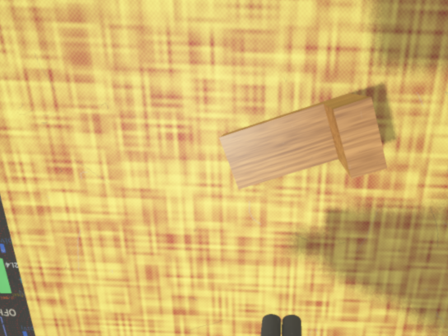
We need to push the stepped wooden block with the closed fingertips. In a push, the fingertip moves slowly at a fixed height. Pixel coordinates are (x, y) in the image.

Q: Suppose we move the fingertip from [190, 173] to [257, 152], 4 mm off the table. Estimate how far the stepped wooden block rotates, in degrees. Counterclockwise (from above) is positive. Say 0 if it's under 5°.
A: 0
